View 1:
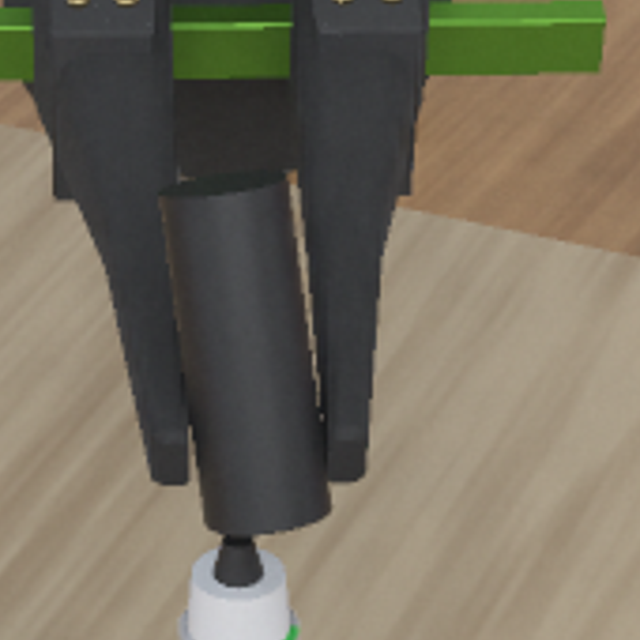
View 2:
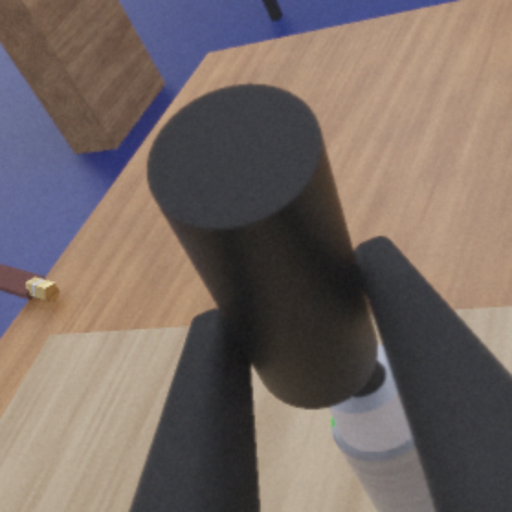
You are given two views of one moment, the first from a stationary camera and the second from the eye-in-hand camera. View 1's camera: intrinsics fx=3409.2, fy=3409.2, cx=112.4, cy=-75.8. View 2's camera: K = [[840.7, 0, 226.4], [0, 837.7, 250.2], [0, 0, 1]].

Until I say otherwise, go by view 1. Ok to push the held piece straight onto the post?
Not yet. Swing the held piece's back end 7° right and 19° towards the camera, pivoting on its leading end. Shift the held piece 4.6 mm left. Then slide it straight on.
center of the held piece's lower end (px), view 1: (268, 517)
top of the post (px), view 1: (238, 538)
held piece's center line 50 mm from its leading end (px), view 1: (224, 189)
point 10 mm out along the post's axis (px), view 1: (237, 482)
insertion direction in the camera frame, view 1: [0.02, 0.91, 0.42]
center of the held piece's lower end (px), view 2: (315, 351)
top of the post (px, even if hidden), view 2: (350, 353)
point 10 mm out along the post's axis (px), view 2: (327, 311)
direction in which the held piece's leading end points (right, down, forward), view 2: [0.26, 0.52, 0.82]
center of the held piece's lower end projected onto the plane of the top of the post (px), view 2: (323, 365)
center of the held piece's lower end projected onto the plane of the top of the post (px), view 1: (268, 536)
